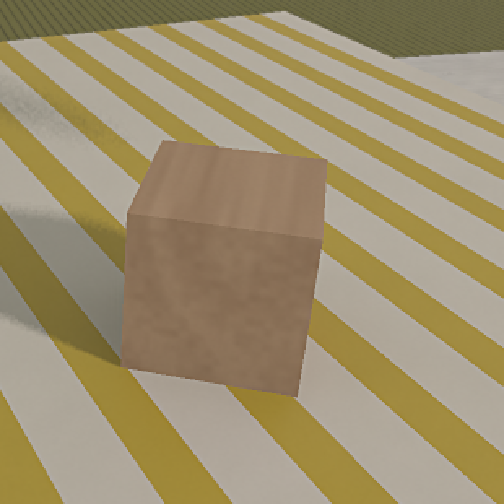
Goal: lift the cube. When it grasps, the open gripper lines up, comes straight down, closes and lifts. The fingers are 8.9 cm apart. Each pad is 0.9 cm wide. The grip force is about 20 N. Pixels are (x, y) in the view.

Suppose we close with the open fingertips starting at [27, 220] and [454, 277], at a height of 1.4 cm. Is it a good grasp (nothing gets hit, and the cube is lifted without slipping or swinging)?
Yes.
